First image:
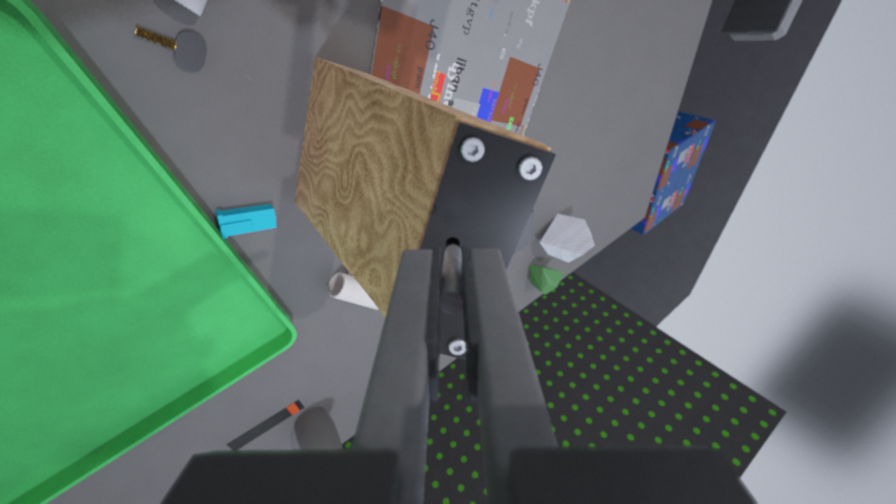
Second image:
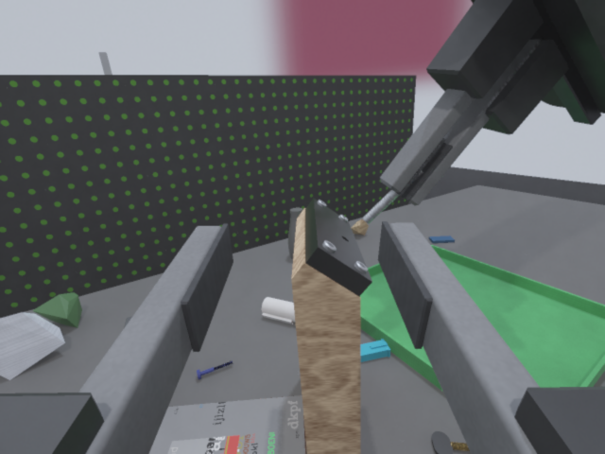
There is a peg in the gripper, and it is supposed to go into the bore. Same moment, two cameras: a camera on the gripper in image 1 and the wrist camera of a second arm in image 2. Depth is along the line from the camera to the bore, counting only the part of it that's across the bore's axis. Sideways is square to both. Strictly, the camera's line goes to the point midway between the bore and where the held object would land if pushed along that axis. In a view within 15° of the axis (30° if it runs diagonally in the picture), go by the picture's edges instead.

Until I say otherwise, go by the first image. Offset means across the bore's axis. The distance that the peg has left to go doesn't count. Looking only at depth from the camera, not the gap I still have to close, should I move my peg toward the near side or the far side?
Toward the far side.
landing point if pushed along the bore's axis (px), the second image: (347, 242)
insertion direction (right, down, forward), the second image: [-0.57, 0.77, 0.29]

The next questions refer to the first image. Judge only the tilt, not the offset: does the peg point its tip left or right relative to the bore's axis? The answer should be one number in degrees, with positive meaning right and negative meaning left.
+1
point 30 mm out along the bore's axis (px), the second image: (383, 191)
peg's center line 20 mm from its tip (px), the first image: (452, 277)
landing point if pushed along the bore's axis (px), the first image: (452, 232)
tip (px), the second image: (365, 220)
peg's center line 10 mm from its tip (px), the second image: (380, 206)

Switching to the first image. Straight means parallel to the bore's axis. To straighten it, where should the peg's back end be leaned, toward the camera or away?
It should be leaned away from the camera.

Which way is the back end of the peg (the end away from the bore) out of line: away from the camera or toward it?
Toward it
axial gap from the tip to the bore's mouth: 14.3 mm
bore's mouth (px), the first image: (452, 243)
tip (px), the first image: (453, 252)
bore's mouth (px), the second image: (345, 238)
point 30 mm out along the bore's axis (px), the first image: (454, 296)
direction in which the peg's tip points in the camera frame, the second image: [-0.62, 0.66, 0.42]
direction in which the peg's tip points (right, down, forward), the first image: [0.03, -0.25, 0.97]

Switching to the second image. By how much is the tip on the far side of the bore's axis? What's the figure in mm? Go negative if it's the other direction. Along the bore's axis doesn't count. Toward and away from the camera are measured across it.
-2.8

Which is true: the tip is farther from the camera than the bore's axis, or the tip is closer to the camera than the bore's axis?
closer
